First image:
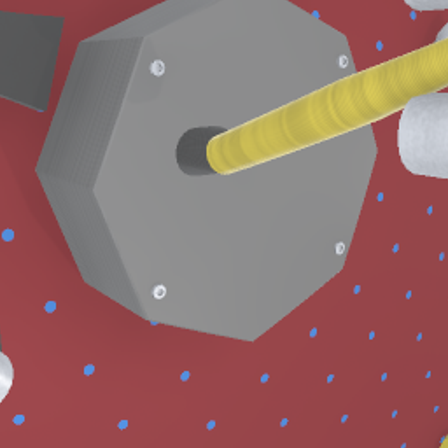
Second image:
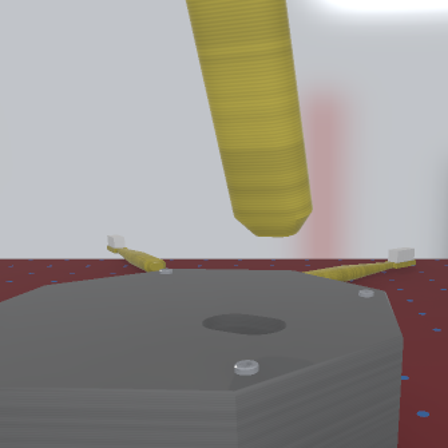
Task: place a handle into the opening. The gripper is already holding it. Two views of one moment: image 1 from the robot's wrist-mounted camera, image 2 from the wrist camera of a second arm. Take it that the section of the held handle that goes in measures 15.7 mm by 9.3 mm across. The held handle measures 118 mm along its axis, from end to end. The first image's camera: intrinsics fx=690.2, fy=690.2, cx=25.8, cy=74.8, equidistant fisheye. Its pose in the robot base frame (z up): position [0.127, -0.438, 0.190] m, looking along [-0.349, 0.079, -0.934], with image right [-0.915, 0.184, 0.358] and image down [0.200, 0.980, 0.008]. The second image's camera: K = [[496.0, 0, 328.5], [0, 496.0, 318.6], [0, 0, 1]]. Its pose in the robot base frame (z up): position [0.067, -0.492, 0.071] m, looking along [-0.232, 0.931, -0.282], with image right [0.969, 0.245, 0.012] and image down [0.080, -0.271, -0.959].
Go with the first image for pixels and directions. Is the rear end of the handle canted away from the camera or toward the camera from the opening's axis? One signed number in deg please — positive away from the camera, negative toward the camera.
-5
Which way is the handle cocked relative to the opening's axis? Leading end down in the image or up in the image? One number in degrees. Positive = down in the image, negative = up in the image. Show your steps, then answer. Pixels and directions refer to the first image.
Leading end at (224, 155)
50 mm back along its center line: (375, 93)
If it were straight, that would be at (387, 182)
The difference has a component of 86.3 px up in the image
At about 5.6 px/mm, that's 86.3 / 5.6 = 15.4 mm
Its rear end leans asin(15.4 / 50) = 18° that way, so its leading end points down in the image
=> 18
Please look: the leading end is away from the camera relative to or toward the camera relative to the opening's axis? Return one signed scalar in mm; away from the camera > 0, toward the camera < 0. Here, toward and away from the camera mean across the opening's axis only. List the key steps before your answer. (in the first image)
The first image: leading end at (224, 155), opening at (205, 150)
The second image: leading end at (276, 230), opening at (244, 323)
Let g be the gap along the axis, d the offset away from the first image's camera, and s the offset downward in the first image
s ≈ 0.3 mm
In the first image it looks 4.5 mm out along the axis: 0.59 g + 0.8 d = 4.5
In the second image it looks 18.0 mm out along the axis: 0.96 g + 0.21 d + 0.2 s = 18.0
Solving: g = 20.8 mm, d = -9.7 mm
=> -9.7
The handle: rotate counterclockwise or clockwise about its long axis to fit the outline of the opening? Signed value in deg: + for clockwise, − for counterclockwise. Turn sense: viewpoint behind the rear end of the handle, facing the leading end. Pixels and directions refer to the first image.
8
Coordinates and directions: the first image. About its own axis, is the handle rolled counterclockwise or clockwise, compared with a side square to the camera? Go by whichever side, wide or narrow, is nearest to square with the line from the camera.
Clockwise
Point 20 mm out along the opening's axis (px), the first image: (252, 159)
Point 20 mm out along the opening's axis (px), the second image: (240, 231)
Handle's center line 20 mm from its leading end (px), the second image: (257, 124)
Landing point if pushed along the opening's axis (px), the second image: (278, 332)
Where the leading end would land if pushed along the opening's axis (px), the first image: (176, 146)
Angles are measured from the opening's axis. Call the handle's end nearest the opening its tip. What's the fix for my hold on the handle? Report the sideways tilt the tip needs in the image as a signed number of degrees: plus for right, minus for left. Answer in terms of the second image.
-9°
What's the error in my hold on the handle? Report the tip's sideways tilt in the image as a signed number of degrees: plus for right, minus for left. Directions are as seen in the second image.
9°
